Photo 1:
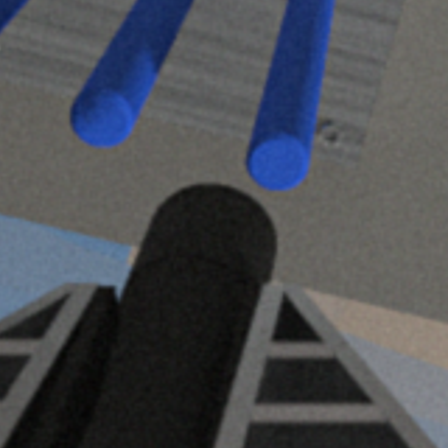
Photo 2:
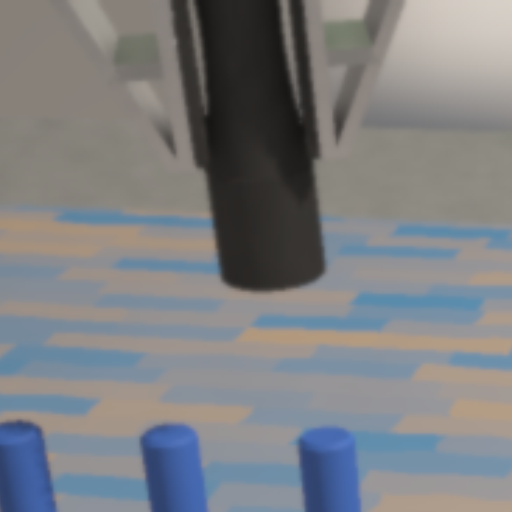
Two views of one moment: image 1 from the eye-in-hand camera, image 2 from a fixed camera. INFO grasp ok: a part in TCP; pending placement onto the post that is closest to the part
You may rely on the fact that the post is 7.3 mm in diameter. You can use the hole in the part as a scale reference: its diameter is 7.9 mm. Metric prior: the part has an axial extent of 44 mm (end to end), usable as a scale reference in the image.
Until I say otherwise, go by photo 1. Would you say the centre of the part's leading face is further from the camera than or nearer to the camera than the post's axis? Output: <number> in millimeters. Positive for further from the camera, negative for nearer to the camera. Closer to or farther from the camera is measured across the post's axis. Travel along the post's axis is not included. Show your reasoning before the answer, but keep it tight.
Photo 1: leading end at [213, 240], post at [276, 164]
Photo 2: leading end at [274, 274], post at [325, 435]
Let g be the gap along the axis, d the offset away from photo 1's camera, and s the offset to the right in photo 1
s ≈ -4.6 mm
In photo 1 it looks 8.4 mm out along the axis: 0.44 g + 0.9 d + 0.03 s = 8.4
In photo 2 it looks 20.0 mm out along the axis: 0.93 g - 0.36 d - 0.09 s = 20.0
Solving: g = 20.8 mm, d = -0.7 mm
Answer: -0.7
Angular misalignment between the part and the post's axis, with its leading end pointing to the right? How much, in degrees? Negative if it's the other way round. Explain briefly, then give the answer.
Leading end at [213, 240]
20 mm back along its center line: [174, 363]
If it were straight, that would be at [179, 358]
The difference has a component of 3.8 px to the left
At about 11.92 px/mm, that's 3.8 / 11.92 = 0.3 mm
Its tail end leans asin(0.3 / 20) = 1° that way, so its leading end points to the right
Answer: +1
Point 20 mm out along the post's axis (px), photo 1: [258, 252]
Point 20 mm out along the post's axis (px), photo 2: [310, 283]
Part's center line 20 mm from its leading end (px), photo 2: [252, 109]
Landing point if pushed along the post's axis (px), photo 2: [291, 433]
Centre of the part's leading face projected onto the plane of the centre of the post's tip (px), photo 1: [238, 150]
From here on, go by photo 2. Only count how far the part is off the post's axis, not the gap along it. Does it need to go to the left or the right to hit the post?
right
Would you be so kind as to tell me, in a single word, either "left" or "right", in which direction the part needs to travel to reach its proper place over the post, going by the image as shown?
right
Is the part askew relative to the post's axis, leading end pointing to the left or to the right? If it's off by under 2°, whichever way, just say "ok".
ok
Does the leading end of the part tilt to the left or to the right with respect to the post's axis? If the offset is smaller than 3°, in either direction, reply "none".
none
